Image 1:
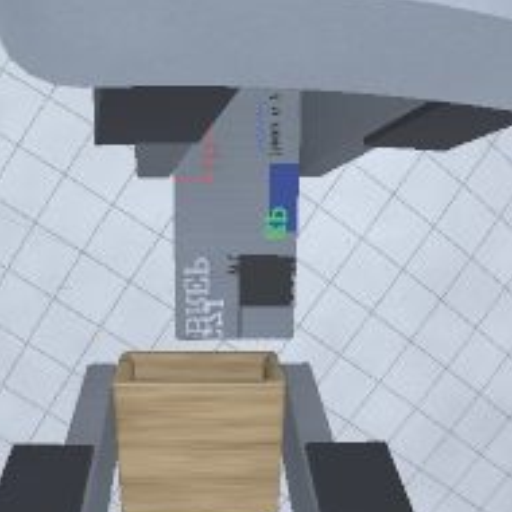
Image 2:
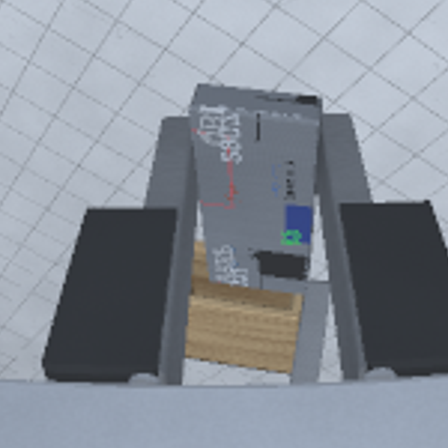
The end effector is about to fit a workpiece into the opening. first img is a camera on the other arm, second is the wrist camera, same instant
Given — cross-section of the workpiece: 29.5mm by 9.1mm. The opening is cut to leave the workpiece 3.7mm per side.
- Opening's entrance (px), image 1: (198, 366)
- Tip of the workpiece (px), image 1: (233, 334)
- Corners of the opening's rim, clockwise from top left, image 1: (134, 355), (263, 355), (269, 377), (128, 378)
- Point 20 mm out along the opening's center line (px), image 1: (198, 295)
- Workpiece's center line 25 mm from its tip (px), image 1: (234, 239)
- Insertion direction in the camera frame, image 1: [0.00, 0.92, 0.38]
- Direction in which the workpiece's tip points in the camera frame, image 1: [0.00, 0.92, 0.38]
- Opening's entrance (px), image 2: (236, 276)
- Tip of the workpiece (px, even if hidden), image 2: (259, 277)
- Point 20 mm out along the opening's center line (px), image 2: (233, 241)
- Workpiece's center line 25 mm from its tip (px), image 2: (258, 230)
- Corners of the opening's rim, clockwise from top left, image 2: (186, 247), (295, 263), (288, 306), (175, 289)
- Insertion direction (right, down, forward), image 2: [0.00, 0.70, 0.71]
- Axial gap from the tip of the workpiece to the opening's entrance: 10.9 mm
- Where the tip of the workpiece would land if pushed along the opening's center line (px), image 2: (260, 295)
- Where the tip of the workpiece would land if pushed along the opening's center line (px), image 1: (233, 373)
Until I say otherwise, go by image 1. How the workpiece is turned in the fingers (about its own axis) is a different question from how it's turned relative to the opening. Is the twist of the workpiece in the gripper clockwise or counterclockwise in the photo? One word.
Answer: clockwise
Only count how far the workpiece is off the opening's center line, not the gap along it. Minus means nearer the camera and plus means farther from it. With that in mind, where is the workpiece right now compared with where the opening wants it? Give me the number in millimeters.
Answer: -5.4 mm
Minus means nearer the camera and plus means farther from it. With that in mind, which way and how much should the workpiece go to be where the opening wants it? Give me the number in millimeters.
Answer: +5.4 mm
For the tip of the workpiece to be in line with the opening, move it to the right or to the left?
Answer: Left
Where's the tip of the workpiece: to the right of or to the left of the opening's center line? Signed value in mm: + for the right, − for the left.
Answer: 9.2
